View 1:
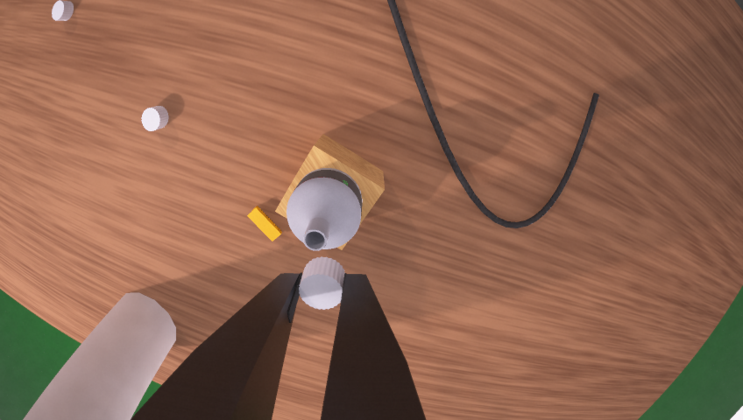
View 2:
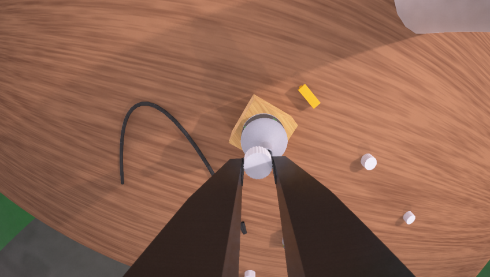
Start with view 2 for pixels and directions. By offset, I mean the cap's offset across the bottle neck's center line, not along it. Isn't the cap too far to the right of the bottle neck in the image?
No
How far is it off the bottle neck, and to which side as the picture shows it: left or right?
6 mm to the left
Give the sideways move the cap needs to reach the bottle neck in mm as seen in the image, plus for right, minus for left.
+6 mm
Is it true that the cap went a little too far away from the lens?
No
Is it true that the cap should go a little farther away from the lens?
Yes
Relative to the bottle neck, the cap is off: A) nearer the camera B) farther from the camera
A
